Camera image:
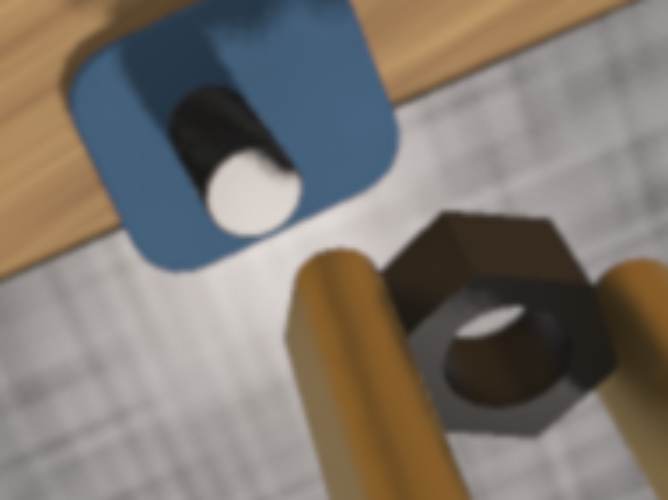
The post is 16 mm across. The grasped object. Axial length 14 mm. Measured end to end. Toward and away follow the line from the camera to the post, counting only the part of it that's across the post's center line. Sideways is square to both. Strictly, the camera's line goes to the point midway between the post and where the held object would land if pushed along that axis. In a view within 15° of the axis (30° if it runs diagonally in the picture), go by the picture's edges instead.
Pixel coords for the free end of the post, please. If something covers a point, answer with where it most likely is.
(254, 193)
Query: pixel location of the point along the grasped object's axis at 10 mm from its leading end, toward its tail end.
(497, 339)
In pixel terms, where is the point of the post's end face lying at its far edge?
(278, 224)
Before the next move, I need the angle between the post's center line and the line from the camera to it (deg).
32.8°
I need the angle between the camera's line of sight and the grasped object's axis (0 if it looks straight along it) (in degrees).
43.2°
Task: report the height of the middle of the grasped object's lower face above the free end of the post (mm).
29 mm
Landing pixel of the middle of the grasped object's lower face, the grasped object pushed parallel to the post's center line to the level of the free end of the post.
(386, 190)
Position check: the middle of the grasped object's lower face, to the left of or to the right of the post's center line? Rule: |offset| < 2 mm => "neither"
Right
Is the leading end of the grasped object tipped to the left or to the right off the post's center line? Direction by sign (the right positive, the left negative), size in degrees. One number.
+10.0
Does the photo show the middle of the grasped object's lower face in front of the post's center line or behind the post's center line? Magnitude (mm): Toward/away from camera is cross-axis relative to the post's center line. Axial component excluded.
Behind, 14 mm
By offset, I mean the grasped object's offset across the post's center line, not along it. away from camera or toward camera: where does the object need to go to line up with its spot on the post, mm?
toward camera, 14 mm
